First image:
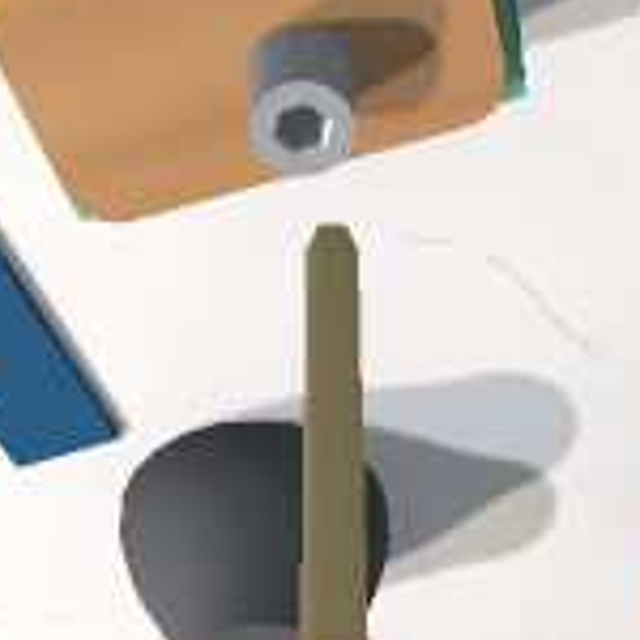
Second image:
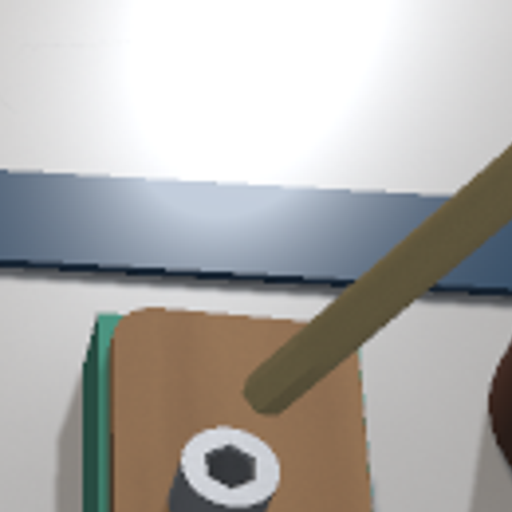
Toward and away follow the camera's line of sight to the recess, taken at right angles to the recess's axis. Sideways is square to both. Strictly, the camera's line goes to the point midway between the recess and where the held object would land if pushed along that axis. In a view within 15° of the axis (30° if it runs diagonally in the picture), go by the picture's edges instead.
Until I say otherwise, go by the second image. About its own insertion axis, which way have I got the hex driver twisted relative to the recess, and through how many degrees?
Clockwise, through 17 degrees.
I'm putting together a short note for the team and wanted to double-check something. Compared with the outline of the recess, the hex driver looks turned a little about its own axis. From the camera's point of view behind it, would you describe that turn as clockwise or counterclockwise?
Clockwise
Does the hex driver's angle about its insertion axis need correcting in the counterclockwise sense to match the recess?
Yes.
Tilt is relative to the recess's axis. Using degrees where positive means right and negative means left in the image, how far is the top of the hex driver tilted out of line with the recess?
21°
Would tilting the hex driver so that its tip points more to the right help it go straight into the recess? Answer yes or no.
yes
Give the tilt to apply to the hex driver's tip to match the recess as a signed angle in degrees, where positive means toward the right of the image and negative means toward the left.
+21°
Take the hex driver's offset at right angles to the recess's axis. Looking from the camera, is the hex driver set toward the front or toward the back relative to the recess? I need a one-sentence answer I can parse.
It is set toward the front.
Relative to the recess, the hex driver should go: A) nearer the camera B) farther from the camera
B
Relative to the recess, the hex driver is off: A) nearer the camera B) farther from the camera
A
